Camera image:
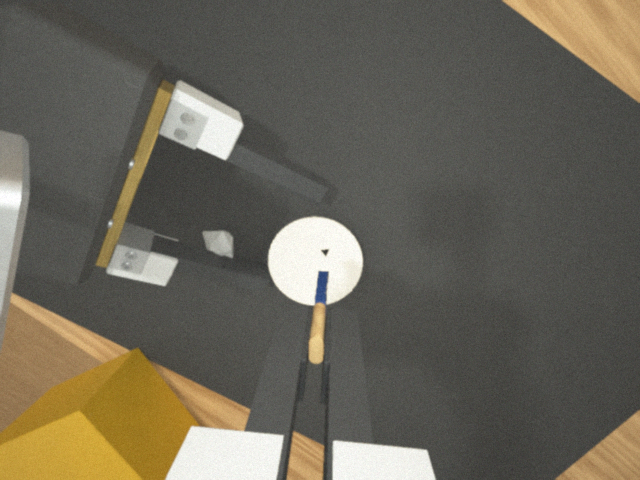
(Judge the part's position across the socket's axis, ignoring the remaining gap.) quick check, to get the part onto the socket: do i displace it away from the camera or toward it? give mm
away from the camera, 2.6 mm
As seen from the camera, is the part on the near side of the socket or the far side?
near
